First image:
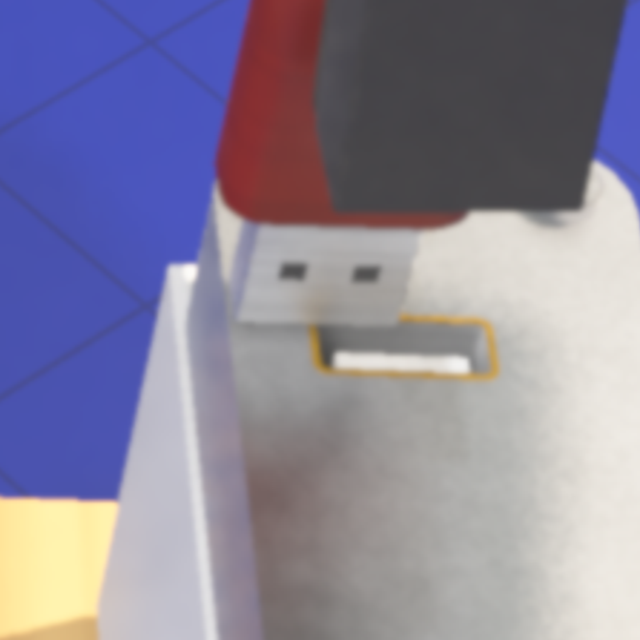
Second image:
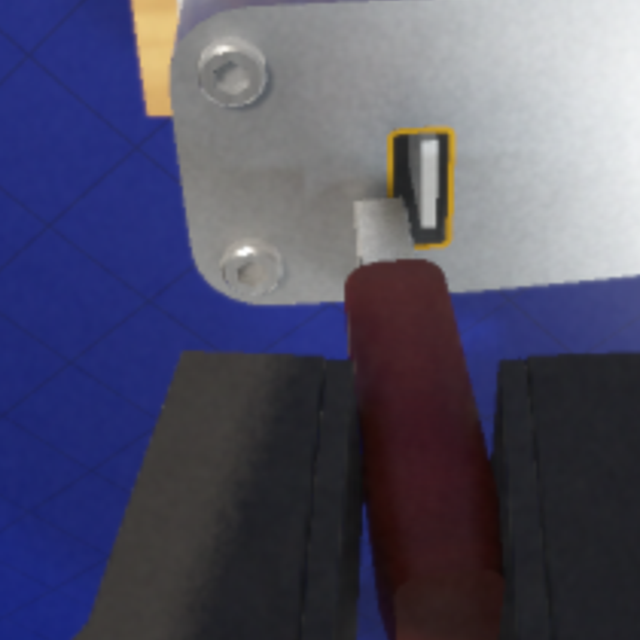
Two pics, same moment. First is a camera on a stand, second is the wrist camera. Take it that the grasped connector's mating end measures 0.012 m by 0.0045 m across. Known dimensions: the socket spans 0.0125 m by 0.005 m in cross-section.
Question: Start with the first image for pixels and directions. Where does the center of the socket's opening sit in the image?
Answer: (403, 346)
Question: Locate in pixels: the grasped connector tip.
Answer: (312, 303)
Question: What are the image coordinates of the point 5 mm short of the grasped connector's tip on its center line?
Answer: (324, 256)
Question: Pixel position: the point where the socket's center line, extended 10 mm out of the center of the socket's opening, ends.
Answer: (429, 250)
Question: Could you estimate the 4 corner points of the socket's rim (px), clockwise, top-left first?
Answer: (314, 317), (484, 324), (492, 375), (320, 368)
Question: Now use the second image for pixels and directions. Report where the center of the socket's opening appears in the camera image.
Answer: (420, 191)
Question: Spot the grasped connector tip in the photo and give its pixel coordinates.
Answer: (380, 249)
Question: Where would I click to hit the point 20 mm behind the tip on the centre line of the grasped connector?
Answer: (408, 407)
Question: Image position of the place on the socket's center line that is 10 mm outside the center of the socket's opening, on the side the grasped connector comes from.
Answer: (436, 261)
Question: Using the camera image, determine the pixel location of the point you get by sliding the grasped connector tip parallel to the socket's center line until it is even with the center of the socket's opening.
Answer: (380, 248)
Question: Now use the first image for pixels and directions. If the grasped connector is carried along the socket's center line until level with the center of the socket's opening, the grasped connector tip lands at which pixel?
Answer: (312, 304)
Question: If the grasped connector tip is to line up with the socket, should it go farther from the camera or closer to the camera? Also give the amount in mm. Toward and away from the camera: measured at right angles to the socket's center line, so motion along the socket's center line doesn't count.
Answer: 1.8 mm closer
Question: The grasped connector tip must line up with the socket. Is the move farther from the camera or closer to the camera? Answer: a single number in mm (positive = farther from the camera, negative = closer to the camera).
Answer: -1.8
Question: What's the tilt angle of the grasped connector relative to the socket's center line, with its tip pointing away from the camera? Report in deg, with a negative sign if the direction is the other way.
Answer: 1
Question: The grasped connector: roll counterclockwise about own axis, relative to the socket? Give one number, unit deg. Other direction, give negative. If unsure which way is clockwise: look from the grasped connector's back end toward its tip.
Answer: 1
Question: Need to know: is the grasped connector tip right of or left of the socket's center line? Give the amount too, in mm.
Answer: 7.1 mm left
